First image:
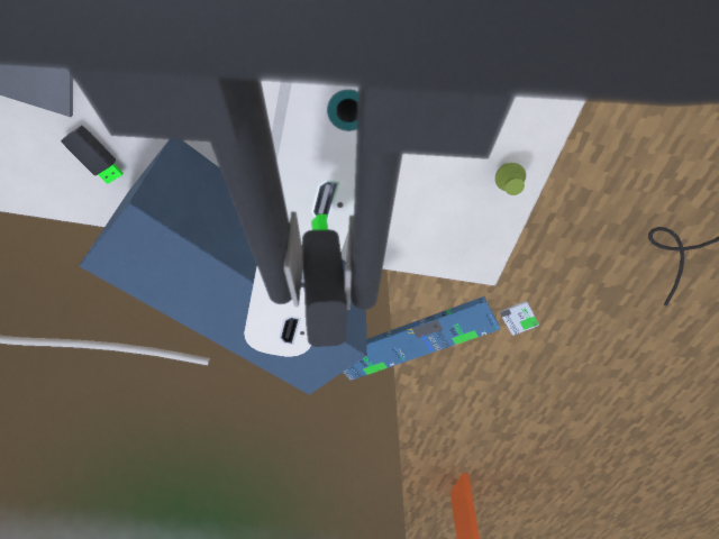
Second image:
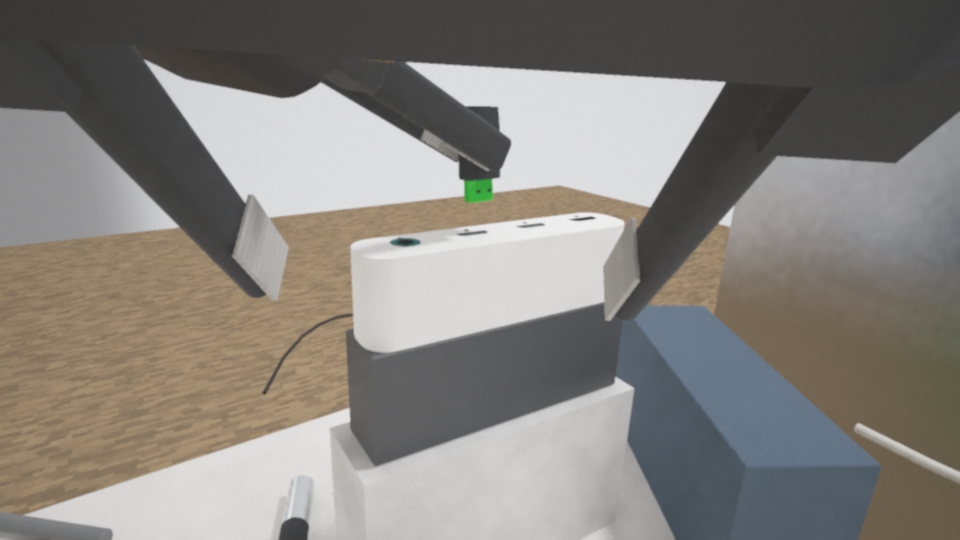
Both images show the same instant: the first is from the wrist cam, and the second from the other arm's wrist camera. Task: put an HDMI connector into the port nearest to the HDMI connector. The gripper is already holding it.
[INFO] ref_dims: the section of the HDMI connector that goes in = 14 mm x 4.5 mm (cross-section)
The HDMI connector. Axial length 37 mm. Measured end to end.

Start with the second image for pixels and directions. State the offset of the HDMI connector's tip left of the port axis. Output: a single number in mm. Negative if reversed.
-2.7

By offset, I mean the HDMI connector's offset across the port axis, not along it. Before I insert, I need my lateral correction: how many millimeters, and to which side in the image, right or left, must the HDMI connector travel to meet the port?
2.7 mm, left

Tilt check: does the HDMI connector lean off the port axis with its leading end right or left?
right

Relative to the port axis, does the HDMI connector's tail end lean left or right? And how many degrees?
3° left

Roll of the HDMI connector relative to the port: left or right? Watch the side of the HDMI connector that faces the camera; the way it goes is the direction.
right

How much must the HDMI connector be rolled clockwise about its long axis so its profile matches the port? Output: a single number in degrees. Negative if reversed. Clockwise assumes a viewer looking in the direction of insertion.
13

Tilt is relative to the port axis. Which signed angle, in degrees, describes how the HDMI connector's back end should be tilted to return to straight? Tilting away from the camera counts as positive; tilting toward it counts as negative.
-6°

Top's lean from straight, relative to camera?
6° away from the camera.

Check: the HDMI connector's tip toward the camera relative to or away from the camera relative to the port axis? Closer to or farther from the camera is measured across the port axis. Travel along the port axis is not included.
away

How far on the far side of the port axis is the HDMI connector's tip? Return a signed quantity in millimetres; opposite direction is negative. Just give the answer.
1.5
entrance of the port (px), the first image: (324, 201)
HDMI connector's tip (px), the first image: (319, 233)
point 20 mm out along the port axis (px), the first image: (320, 237)
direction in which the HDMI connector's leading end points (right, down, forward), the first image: [-0.11, -0.66, 0.75]
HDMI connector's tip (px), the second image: (480, 200)
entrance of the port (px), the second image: (472, 233)
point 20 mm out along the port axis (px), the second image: (474, 186)
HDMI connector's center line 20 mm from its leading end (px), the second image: (479, 151)
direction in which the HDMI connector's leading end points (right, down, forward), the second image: [0.02, 0.97, 0.23]
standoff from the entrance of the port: 13.6 mm
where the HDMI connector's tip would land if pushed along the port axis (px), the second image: (479, 232)
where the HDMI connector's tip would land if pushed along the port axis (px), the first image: (321, 208)

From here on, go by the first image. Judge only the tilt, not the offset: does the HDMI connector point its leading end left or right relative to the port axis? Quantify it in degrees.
6° left

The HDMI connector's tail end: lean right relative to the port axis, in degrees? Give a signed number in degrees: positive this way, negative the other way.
6
